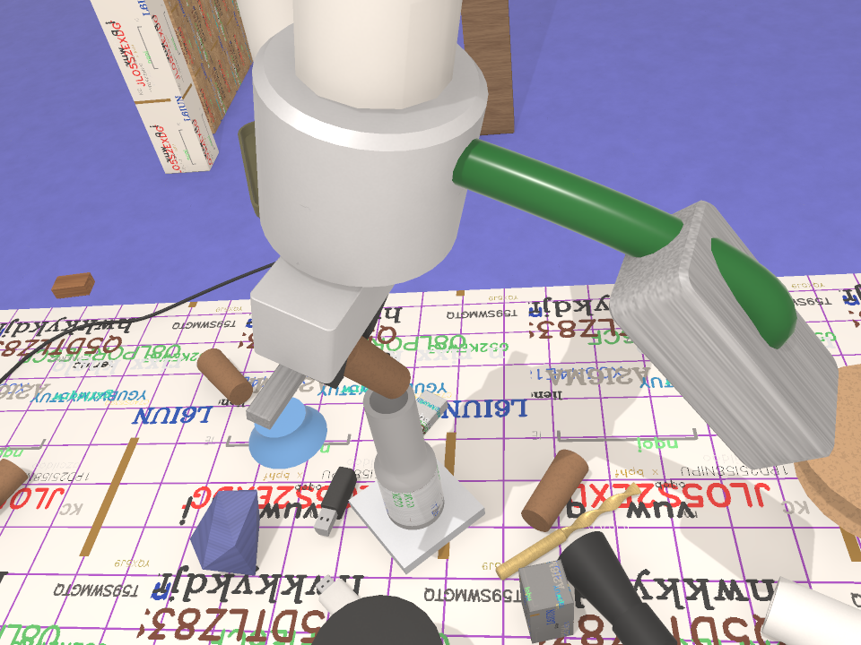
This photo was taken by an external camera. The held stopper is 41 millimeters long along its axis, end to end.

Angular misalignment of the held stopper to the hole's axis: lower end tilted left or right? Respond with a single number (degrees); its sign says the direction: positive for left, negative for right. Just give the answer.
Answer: -27
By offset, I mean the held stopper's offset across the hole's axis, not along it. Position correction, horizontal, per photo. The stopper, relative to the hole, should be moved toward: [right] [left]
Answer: Left
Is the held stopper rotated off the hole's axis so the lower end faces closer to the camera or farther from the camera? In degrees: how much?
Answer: farther, 12 deg
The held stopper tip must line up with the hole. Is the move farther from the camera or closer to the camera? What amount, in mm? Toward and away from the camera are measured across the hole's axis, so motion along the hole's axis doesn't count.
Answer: closer, 3.3 mm
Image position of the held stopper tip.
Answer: x=395, y=381
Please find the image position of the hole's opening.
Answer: x=388, y=398
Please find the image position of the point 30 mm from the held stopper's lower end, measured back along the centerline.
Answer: x=355, y=357
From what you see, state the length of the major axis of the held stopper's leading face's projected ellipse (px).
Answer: 36 px
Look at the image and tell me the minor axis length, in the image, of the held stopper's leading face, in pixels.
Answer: 28 px
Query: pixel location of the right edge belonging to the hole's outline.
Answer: x=407, y=393
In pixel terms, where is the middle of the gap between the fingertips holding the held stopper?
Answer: x=348, y=356
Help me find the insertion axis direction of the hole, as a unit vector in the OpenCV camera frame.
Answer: [0.12, 0.71, 0.69]
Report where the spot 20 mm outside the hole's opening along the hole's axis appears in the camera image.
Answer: x=381, y=368
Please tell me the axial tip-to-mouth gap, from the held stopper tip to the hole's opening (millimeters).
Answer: 6.2 mm
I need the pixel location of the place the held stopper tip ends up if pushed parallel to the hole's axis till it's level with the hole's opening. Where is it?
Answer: x=397, y=390
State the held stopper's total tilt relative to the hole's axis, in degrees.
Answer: 29 deg
